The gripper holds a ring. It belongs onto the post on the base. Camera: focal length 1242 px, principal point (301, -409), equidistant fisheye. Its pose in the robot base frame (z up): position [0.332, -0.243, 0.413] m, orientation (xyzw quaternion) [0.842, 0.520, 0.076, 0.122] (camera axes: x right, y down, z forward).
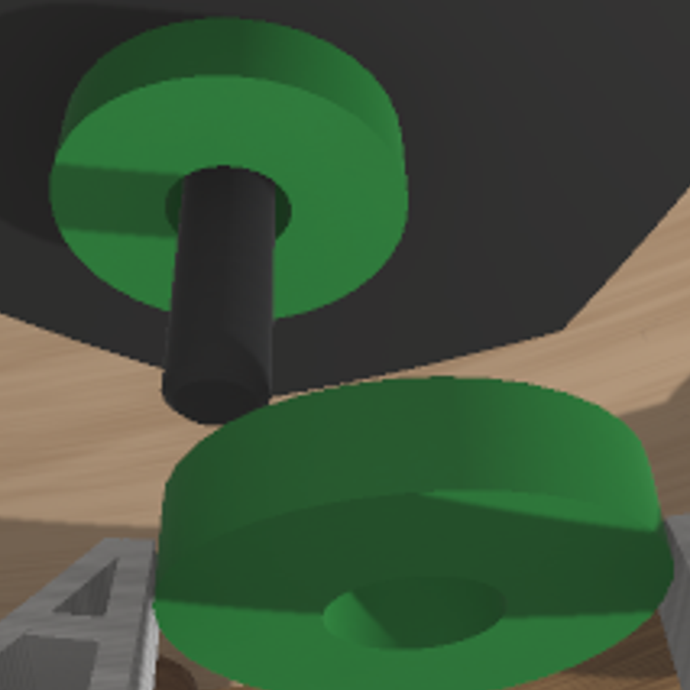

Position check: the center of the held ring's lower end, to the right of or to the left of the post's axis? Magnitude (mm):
19.2 mm right
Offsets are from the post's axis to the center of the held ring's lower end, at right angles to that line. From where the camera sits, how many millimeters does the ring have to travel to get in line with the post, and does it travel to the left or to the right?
19.2 mm, to the left
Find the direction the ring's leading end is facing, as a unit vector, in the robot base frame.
[0.00, 0.00, -1.00]
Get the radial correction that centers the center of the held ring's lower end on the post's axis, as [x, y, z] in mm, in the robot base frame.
[-2.0, -20.4, 0.0]
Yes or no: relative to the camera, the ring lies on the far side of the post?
No
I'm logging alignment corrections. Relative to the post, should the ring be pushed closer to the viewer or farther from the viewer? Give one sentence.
It should be pushed farther from the viewer.
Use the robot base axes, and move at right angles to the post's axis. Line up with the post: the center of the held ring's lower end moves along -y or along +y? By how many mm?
20.4 mm -y
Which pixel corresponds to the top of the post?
(215, 403)
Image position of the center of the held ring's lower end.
(407, 510)
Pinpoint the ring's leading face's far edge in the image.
(396, 609)
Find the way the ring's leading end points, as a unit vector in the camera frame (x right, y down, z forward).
[0.00, -0.28, 0.96]
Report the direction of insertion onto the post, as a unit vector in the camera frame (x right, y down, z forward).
[0.00, -0.28, 0.96]
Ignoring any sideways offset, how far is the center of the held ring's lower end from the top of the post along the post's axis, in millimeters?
18.8 mm
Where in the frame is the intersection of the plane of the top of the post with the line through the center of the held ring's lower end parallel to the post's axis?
(396, 364)
